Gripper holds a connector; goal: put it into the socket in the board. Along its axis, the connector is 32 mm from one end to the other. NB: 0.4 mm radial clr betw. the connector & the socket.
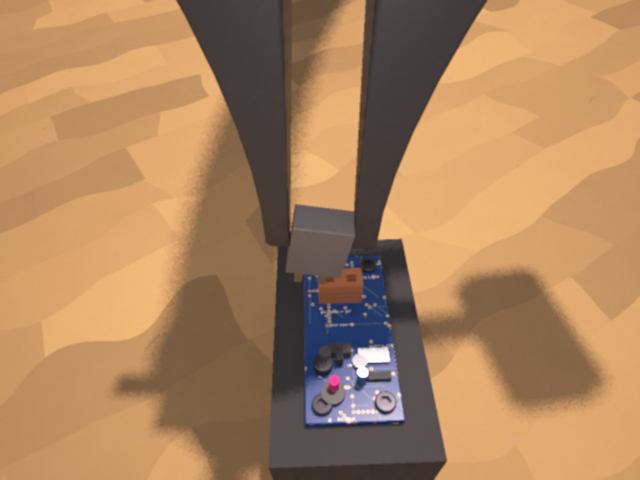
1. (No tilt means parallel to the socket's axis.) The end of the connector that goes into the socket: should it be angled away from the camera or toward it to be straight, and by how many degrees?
Toward the camera, 5°

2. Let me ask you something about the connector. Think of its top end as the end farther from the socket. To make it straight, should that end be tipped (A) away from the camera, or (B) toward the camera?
A

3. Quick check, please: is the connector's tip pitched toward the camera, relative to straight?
No

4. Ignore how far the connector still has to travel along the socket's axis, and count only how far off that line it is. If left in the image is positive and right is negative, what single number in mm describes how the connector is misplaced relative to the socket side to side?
+10.5 mm

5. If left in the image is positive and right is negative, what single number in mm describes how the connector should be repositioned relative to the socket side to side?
-10.5 mm

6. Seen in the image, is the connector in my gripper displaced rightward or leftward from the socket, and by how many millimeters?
Leftward, 10.5 mm

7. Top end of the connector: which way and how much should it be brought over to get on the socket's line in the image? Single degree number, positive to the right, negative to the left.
-9°

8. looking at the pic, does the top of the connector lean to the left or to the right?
right

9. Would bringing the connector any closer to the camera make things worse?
Yes
